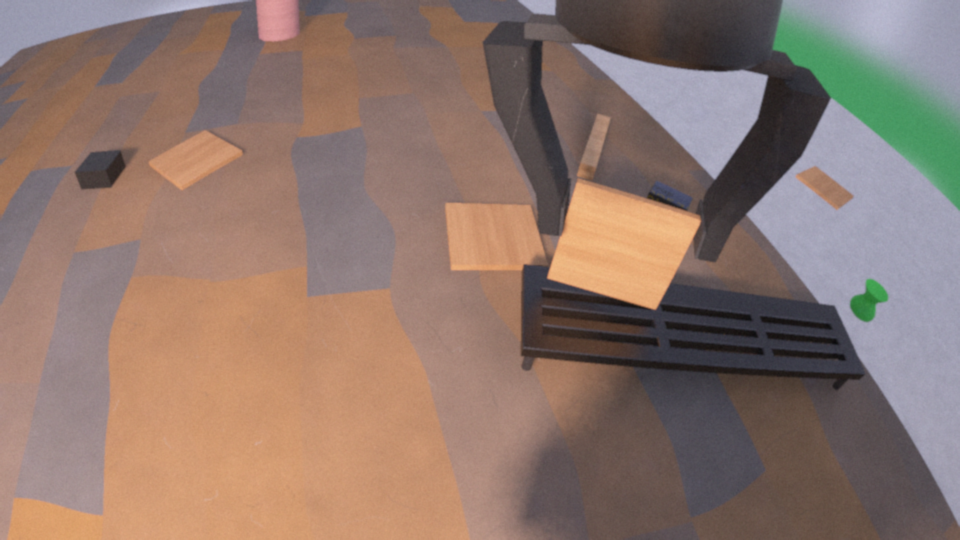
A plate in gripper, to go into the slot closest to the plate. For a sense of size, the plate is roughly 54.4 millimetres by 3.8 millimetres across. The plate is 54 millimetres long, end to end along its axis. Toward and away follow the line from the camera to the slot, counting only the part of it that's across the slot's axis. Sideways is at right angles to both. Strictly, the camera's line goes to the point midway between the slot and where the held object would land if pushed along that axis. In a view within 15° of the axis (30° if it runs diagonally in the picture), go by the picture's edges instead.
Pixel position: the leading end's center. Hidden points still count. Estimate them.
(602, 291)
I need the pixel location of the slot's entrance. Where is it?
(598, 299)
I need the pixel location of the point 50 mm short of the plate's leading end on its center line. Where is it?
(637, 206)
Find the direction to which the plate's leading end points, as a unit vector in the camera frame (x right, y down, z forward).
[-0.14, 0.72, 0.68]
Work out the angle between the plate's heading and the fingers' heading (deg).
10 deg
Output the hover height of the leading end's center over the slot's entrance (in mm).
6.8 mm
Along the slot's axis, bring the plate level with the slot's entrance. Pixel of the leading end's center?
(598, 301)
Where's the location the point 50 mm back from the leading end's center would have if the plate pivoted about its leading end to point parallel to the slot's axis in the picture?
(635, 208)
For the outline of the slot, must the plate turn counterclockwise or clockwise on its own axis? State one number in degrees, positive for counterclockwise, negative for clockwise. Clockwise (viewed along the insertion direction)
+12
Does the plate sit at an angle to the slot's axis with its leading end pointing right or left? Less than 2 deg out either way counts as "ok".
ok
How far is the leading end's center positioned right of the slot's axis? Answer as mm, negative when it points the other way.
+0.5
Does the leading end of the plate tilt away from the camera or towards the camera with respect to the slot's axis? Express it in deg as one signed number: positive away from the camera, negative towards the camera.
-2
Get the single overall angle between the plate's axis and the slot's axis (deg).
2 deg
